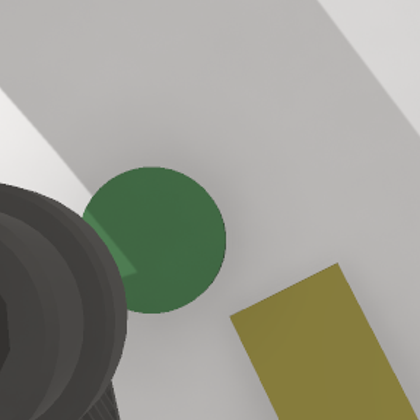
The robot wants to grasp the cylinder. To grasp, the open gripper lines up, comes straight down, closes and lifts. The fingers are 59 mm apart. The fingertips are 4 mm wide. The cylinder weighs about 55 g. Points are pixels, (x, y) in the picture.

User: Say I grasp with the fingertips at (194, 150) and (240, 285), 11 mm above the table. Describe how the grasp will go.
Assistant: It slips out as the fingers close.
